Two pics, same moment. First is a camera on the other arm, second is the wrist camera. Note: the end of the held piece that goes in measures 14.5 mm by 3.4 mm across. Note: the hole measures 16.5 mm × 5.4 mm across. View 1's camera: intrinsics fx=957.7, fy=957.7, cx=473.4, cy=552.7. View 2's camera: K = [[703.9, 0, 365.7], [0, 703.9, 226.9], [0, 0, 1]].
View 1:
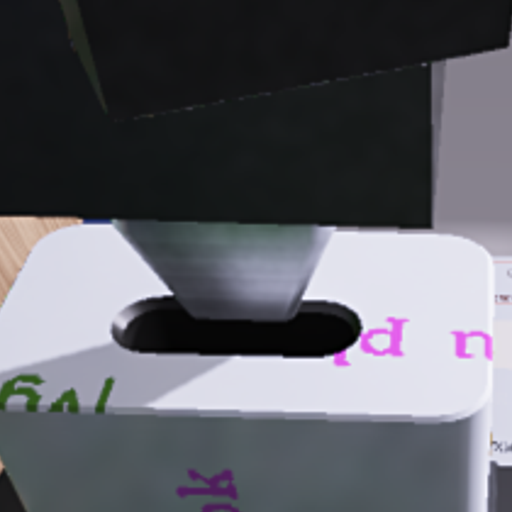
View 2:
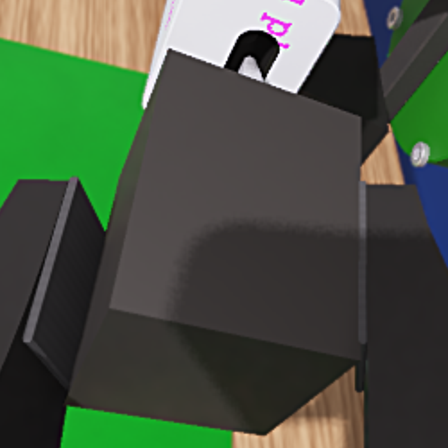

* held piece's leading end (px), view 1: (242, 312)
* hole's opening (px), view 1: (237, 326)
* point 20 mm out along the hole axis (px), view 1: (176, 29)
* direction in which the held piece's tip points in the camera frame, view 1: [-0.02, 0.63, 0.78]
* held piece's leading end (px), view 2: (243, 73)
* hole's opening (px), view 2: (245, 71)
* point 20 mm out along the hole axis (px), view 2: (231, 172)
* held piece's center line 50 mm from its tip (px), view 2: (202, 383)
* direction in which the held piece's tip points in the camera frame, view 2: [0.00, -0.83, 0.56]
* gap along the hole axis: 1.0 mm
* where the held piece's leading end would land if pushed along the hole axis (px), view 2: (244, 69)
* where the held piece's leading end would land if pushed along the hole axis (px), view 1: (245, 323)

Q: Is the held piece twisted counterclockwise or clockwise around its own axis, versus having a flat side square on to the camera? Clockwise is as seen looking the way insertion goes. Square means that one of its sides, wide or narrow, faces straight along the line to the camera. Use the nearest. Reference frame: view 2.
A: clockwise

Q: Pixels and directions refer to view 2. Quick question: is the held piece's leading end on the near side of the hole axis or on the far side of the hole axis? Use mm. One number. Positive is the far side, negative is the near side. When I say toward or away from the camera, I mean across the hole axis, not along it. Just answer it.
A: -0.6

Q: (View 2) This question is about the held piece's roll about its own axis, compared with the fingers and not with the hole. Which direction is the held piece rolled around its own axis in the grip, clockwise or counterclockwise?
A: clockwise

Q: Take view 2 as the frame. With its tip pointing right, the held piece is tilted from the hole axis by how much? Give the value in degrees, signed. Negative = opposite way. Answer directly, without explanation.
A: 0

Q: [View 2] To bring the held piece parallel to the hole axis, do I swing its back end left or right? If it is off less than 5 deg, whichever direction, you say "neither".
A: neither

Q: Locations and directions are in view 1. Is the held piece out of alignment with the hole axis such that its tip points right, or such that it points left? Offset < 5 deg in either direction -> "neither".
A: neither
